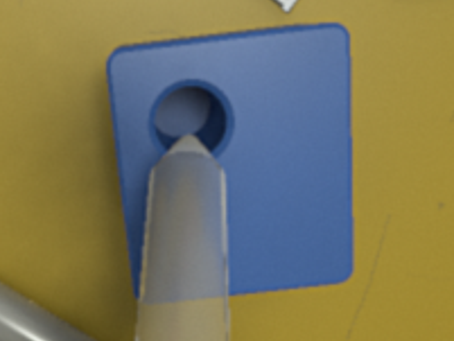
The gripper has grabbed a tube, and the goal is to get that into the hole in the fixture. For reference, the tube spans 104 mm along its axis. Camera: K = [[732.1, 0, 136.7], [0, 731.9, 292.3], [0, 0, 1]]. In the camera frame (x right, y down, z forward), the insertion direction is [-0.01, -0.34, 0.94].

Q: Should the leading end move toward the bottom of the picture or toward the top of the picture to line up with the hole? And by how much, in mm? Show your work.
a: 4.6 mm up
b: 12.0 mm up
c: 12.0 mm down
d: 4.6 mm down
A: Leading end at (188, 142), hole at (191, 123)
Gap along the axis ≈ 1.2 mm
Pushed straight in, it lands at (188, 141)
Its miss has a component of 17.7 px toward the bottom of the picture
Scale that way ≈ 3.82 px/mm
Offset = 17.7 / 3.82 = 4.6 mm
=> a
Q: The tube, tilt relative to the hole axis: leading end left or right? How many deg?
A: Right, 4°
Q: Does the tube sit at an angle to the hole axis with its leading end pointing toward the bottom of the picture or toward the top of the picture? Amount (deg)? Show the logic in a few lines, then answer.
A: Leading end at (188, 142)
50 mm back along its center line: (184, 276)
If it were straight, that would be at (208, 177)
The difference has a component of 105.1 px toward the bottom of the picture
At about 4.64 px/mm, that's 105.1 / 4.64 = 22.7 mm
Its tail end leans asin(22.7 / 50) = 27° that way, so its leading end points toward the top of the picture
=> Up, 27°
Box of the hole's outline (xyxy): [154, 86, 227, 160]
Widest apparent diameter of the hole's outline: 75 px
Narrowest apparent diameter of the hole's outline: 72 px
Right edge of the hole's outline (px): (227, 123)
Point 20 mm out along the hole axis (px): (198, 133)
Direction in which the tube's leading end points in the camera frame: [0.07, -0.73, 0.68]
